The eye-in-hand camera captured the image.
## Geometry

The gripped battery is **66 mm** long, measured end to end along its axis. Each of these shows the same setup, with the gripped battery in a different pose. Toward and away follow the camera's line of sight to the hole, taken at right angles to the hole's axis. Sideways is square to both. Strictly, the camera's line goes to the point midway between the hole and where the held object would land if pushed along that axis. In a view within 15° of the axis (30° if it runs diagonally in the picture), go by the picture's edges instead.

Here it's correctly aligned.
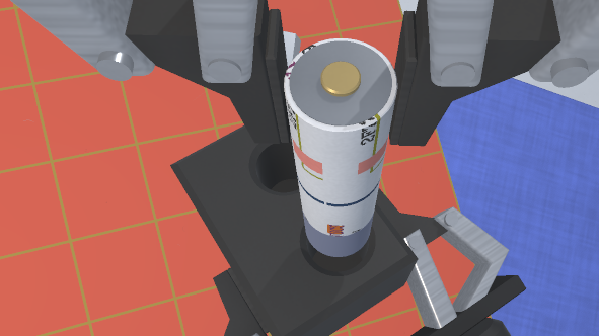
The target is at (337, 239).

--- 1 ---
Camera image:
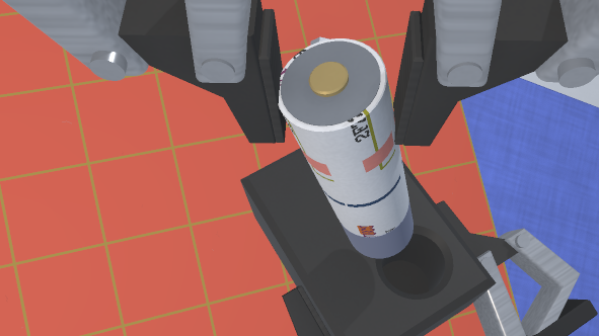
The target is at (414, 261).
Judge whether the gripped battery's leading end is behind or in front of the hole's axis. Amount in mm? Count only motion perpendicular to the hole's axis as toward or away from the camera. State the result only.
Behind, 2 mm
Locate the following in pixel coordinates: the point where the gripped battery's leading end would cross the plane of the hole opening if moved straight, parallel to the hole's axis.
(376, 241)

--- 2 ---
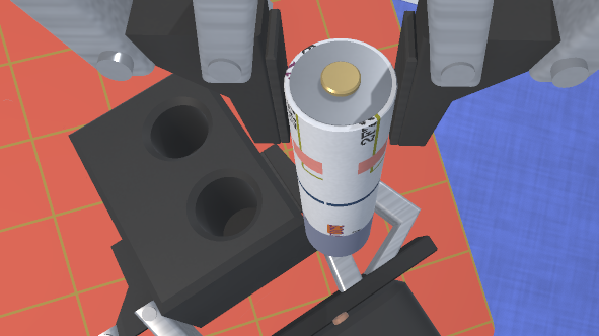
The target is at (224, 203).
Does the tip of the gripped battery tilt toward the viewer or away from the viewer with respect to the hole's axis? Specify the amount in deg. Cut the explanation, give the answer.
0°
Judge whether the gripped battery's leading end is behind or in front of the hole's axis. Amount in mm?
In front, 24 mm
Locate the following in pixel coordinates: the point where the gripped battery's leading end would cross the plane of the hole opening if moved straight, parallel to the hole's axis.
(338, 227)

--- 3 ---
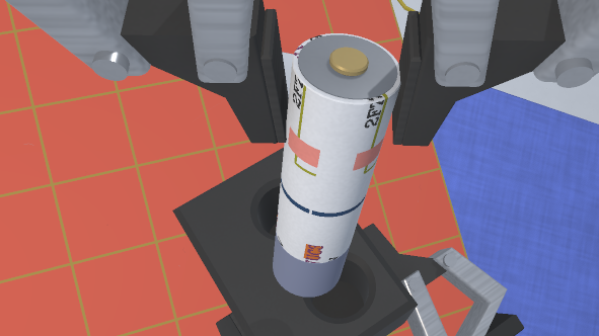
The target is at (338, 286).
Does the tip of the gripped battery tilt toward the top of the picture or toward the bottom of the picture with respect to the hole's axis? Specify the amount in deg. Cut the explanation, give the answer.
Down, 14°
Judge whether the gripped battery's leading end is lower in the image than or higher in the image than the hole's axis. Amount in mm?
0 mm
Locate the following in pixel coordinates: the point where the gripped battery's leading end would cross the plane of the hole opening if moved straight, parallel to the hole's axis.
(310, 286)

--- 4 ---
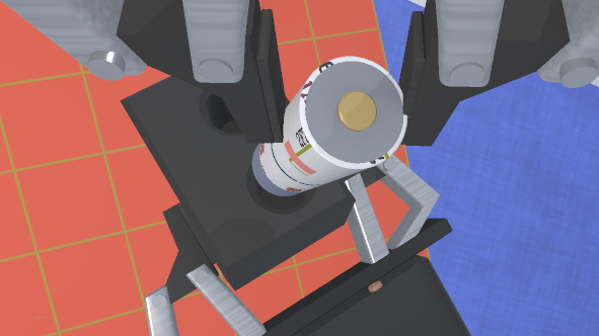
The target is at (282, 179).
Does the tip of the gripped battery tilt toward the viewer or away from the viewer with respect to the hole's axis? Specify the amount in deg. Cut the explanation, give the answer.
Away, 13°
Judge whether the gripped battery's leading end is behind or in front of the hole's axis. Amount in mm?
In front, 2 mm
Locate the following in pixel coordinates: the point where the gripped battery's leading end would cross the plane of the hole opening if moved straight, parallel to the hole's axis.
(283, 185)

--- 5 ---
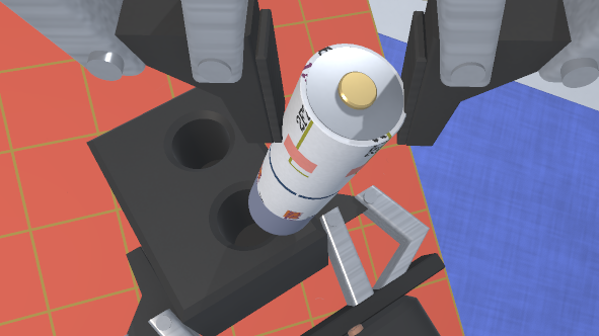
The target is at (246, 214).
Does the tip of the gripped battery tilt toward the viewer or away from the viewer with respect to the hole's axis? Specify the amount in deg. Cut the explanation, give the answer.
Away, 12°
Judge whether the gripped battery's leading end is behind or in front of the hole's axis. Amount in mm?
In front, 5 mm
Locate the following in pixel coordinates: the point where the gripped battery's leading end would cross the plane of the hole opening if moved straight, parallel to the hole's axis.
(284, 217)

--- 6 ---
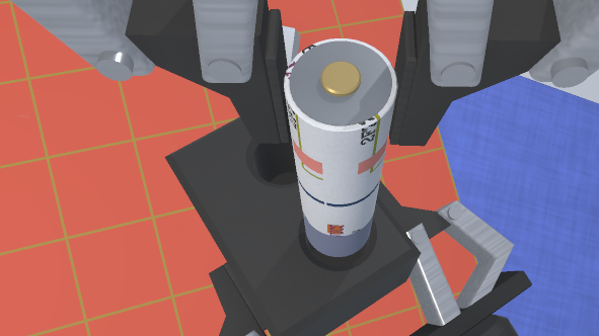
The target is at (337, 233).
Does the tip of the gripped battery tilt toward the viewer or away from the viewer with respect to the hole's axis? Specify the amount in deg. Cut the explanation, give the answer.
0°
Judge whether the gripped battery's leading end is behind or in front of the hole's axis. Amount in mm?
0 mm
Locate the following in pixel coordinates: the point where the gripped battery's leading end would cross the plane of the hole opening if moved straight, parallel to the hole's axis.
(337, 233)

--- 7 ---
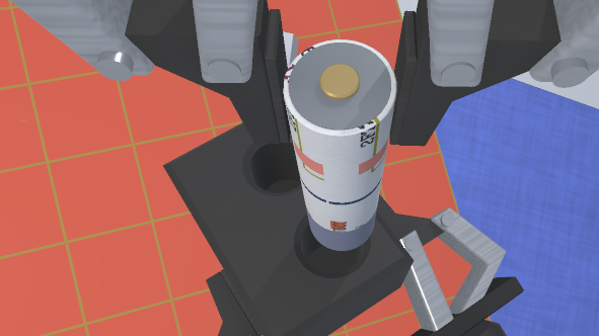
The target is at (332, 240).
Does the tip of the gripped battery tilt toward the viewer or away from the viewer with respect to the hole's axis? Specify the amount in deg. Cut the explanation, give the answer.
Away, 2°
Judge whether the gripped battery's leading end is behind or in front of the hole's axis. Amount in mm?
Behind, 3 mm
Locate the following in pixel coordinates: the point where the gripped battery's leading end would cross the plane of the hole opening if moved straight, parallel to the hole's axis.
(341, 231)
